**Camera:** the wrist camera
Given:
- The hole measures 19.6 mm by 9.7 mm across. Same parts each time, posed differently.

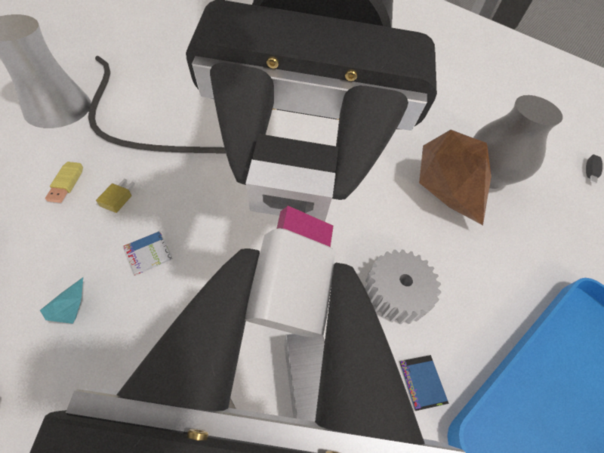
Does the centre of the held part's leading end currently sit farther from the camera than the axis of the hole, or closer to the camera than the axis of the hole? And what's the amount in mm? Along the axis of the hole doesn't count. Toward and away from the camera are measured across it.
3.3 mm closer

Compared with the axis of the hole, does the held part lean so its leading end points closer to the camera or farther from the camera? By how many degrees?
0°

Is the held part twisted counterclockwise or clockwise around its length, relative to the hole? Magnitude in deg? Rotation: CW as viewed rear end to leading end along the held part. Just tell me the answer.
27° clockwise

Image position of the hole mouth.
(288, 204)

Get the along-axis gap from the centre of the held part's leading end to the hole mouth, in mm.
6.7

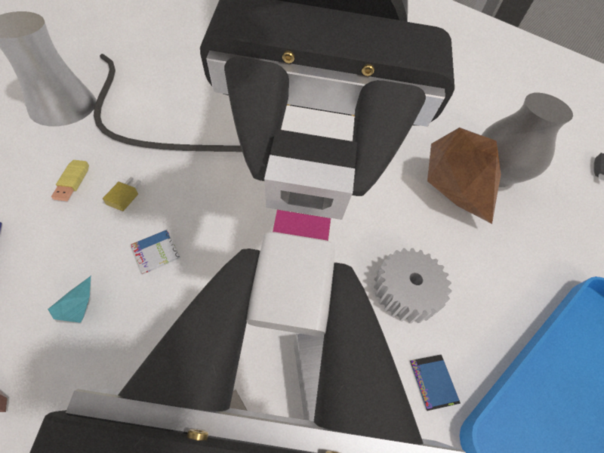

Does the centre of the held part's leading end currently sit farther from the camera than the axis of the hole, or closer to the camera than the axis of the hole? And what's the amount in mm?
0.0 mm

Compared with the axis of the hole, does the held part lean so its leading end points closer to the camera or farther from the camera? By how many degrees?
0°

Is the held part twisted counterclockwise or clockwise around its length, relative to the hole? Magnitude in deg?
0°

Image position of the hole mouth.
(306, 201)

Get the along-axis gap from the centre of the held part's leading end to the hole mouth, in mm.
7.8

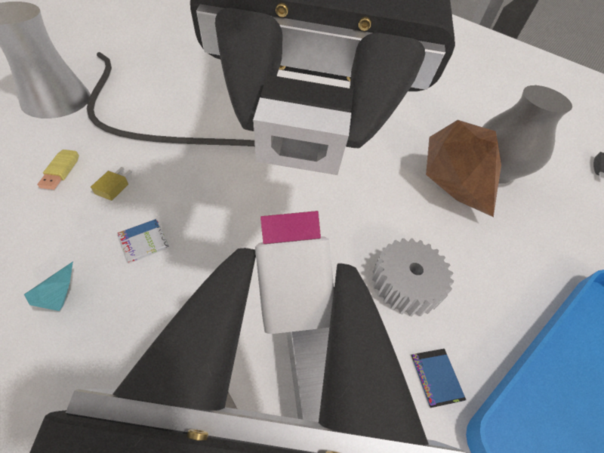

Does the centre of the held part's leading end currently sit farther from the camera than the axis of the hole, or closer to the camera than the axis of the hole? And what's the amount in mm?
10.0 mm farther

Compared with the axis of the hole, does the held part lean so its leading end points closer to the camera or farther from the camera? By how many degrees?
30° closer

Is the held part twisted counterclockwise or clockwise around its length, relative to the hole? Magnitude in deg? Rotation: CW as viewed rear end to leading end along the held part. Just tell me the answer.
1° counterclockwise

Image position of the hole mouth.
(298, 149)

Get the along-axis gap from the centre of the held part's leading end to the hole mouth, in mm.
20.0

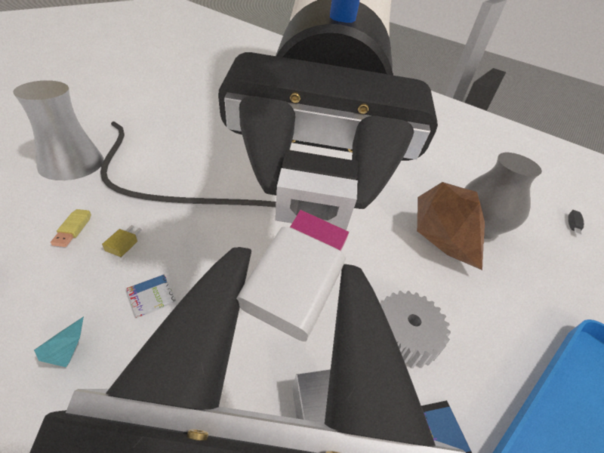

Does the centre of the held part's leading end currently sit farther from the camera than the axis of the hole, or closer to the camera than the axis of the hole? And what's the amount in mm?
6.5 mm closer

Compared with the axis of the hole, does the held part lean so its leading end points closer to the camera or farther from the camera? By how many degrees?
4° closer

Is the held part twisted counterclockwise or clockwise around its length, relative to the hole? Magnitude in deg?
0°

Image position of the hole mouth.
(313, 210)

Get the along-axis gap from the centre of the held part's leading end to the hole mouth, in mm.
13.2

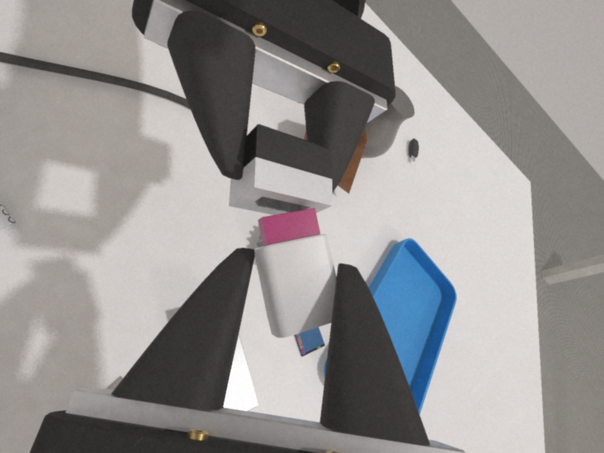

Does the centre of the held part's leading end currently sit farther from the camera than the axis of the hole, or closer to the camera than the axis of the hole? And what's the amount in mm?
3.2 mm closer

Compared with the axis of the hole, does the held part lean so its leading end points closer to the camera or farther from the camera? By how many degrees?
13° closer

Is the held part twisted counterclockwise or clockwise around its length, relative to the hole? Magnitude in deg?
13° counterclockwise

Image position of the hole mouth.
(280, 205)

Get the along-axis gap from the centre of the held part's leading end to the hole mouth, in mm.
4.2

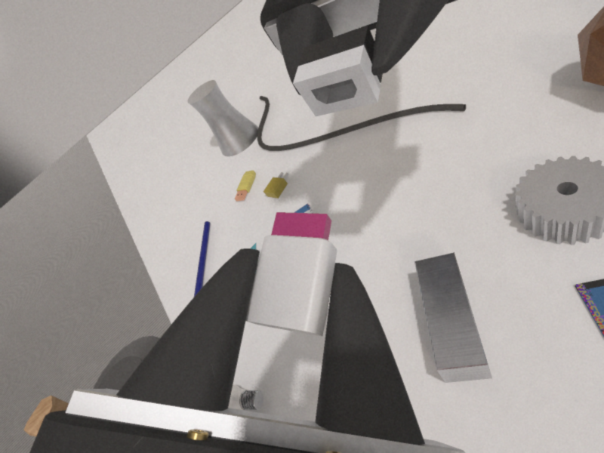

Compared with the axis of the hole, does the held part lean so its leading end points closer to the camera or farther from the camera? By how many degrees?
3° closer

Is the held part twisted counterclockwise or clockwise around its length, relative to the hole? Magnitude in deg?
10° clockwise

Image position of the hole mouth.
(335, 93)

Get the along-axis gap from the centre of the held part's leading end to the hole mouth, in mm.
60.7

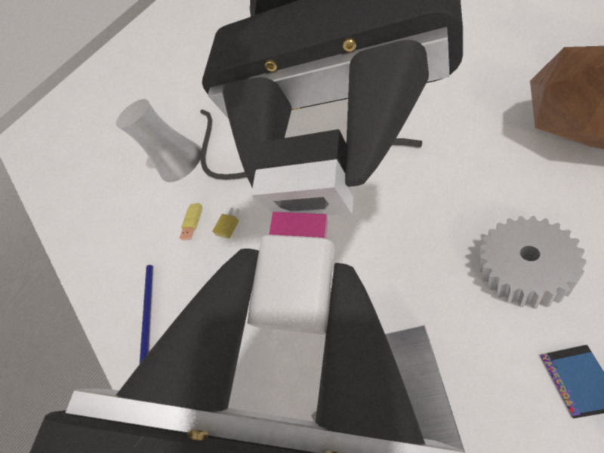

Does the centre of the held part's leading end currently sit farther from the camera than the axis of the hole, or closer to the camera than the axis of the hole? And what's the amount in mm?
1.9 mm farther

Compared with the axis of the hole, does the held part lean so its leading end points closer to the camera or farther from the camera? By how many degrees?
0°

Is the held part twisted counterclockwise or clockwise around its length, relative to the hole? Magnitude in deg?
14° clockwise

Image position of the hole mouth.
(302, 204)

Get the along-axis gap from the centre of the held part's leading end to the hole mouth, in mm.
4.3

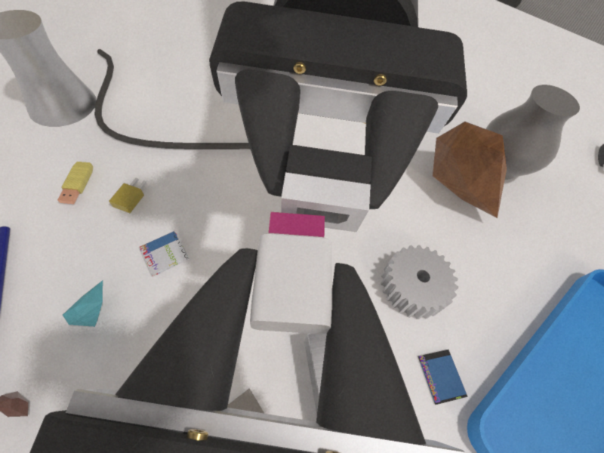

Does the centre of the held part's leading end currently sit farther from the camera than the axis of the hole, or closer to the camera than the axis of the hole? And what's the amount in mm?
2.4 mm closer

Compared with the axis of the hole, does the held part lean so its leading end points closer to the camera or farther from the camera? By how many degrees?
7° farther

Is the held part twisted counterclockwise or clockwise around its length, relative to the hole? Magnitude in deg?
0°

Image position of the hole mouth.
(321, 216)

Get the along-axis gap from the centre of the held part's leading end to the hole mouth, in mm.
3.9
